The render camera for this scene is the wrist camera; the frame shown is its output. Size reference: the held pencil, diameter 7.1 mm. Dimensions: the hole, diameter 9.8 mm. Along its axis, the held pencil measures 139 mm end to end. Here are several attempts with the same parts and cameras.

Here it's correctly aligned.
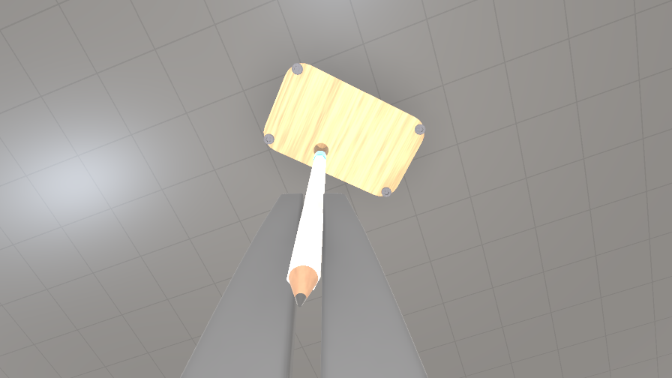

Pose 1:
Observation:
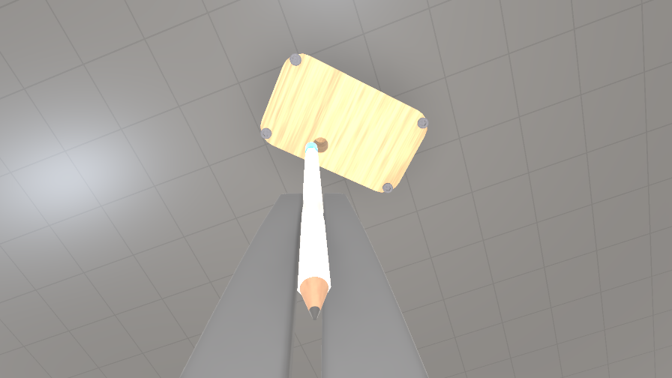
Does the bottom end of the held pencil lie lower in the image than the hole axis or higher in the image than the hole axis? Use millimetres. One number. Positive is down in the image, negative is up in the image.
-1
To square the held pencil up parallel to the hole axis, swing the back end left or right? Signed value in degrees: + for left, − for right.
+2
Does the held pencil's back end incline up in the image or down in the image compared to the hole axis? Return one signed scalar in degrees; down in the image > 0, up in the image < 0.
+2
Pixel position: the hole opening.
[320, 145]
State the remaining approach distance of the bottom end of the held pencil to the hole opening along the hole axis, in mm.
Can't tell exactly from nearly end-on: probably 0 to 19 mm. A look from the side would settle it.
